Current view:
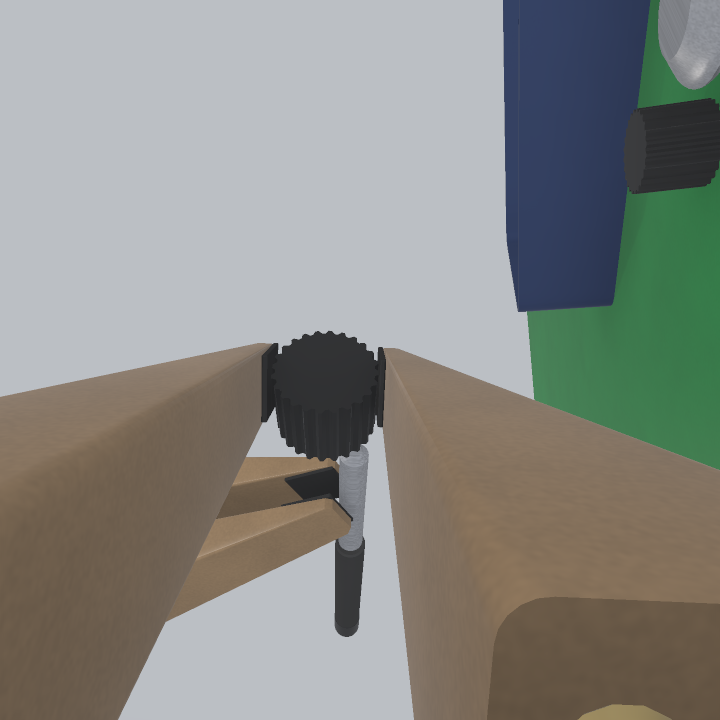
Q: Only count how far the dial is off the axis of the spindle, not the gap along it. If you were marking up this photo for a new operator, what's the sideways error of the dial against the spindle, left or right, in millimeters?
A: Left, 7.5 mm
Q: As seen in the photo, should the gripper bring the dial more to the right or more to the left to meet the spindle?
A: It should bring it more to the right.
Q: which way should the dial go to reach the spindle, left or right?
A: right
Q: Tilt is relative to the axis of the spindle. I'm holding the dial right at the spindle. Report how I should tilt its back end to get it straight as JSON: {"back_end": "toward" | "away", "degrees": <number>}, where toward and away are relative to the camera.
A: {"back_end": "away", "degrees": 4}
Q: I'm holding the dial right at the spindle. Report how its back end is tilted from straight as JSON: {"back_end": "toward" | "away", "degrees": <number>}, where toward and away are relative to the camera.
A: {"back_end": "toward", "degrees": 4}
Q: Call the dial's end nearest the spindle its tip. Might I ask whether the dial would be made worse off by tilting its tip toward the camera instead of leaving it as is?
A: No
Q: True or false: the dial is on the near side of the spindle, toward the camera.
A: False
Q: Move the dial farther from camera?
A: No
